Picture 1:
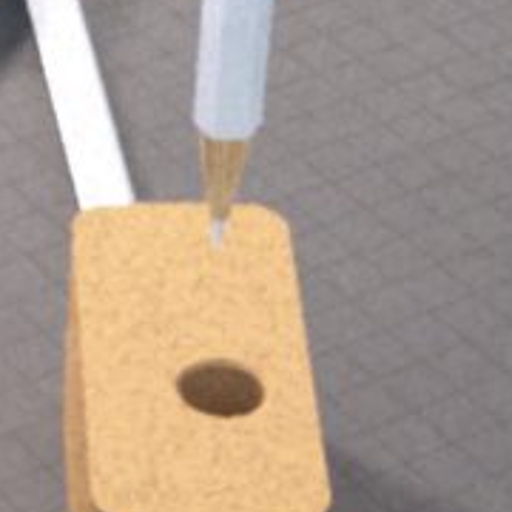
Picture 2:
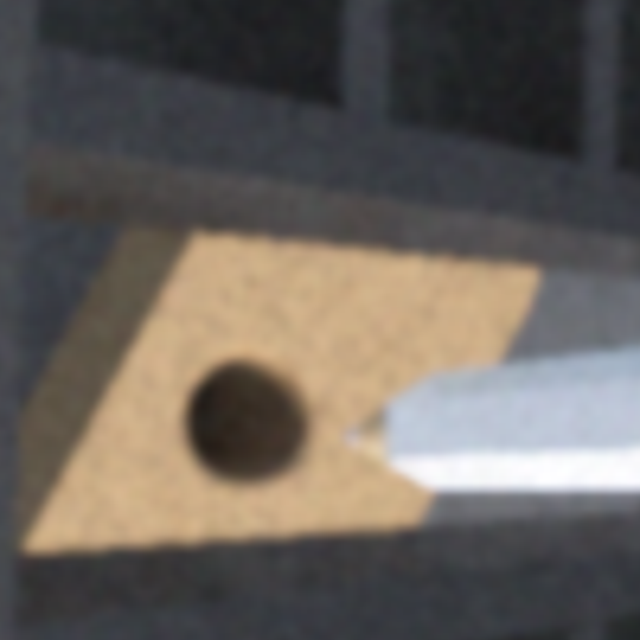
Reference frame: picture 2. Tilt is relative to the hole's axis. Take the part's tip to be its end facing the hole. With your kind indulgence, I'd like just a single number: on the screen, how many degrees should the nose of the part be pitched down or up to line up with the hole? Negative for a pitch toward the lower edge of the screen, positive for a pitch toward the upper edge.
+2.5°

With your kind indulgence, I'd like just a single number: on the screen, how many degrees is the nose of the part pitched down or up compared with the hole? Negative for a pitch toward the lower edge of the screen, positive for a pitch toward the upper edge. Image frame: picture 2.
-2.5°

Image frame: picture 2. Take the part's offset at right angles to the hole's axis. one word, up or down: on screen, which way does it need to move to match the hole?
up

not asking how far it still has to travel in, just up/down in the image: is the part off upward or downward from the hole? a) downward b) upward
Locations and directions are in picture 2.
a

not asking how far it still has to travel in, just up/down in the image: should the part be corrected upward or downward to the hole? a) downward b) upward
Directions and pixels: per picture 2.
b

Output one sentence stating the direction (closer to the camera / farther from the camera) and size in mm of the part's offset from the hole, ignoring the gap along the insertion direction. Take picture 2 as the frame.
The part is 2.4 mm farther from the camera.

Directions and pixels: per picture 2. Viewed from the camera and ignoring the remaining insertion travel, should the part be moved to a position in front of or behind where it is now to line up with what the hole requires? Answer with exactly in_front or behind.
in_front

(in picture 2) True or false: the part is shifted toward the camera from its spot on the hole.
False
